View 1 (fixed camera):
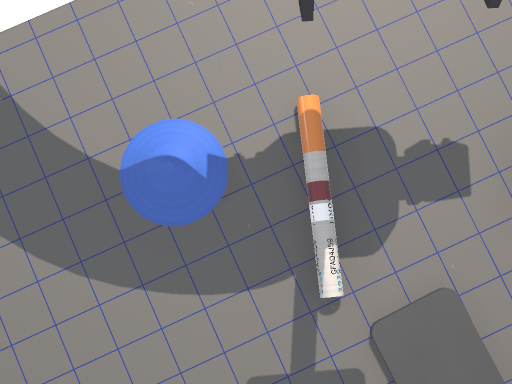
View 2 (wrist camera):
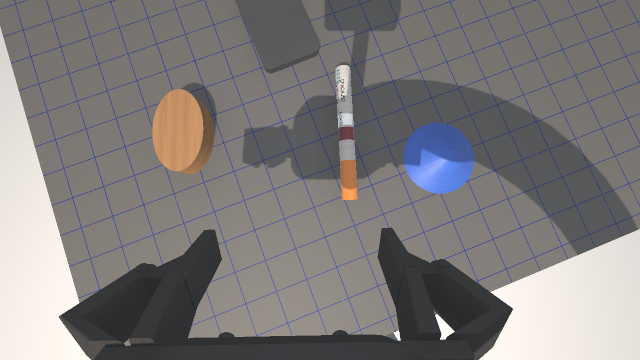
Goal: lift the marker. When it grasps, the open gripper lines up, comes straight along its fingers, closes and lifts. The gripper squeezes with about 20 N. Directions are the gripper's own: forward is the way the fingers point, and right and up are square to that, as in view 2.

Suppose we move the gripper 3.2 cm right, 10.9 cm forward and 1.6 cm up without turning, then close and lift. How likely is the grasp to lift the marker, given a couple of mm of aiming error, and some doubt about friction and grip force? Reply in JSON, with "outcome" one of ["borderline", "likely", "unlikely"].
{"outcome": "borderline"}

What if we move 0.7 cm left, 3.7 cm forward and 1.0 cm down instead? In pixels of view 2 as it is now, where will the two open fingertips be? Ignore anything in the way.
[229, 222] and [356, 221]

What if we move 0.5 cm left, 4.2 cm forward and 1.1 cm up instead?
[230, 195] and [360, 194]

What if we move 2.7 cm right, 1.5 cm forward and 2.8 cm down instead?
[272, 261] and [407, 259]
